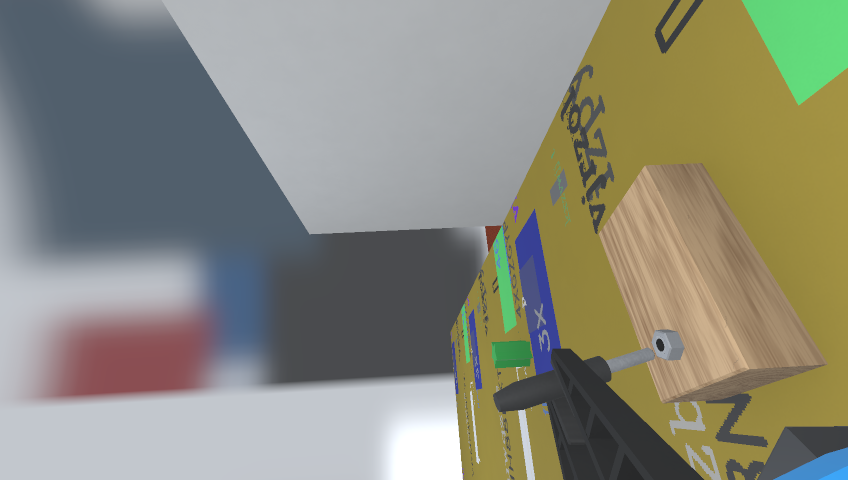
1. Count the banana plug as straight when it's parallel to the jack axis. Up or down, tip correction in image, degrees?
Down 12.2°
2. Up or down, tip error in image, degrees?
Up 12.2°
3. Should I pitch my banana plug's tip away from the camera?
No.
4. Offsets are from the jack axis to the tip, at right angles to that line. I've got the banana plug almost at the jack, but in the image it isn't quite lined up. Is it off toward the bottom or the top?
bottom
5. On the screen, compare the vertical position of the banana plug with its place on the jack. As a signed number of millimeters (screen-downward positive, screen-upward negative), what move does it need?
-2.4 mm
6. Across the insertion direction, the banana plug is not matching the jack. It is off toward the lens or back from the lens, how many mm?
Toward the lens, 2.8 mm.
